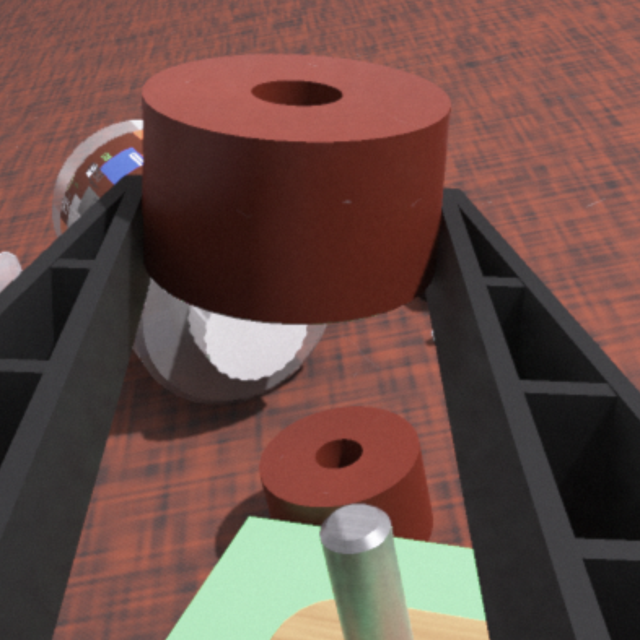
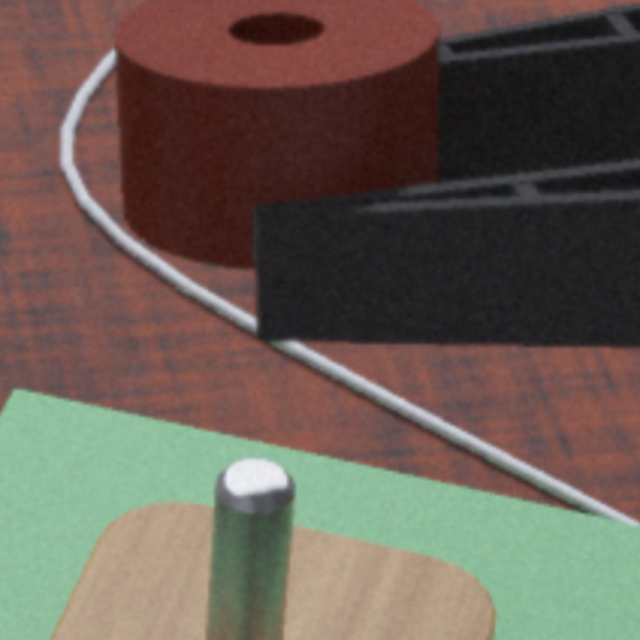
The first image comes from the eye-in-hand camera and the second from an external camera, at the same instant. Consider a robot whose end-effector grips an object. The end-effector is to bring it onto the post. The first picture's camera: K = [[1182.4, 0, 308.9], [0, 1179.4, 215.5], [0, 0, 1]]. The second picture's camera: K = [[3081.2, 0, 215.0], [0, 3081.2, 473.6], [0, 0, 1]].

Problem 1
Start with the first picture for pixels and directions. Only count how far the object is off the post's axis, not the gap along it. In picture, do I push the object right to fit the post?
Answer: Yes
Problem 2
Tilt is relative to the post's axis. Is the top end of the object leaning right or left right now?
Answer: Right
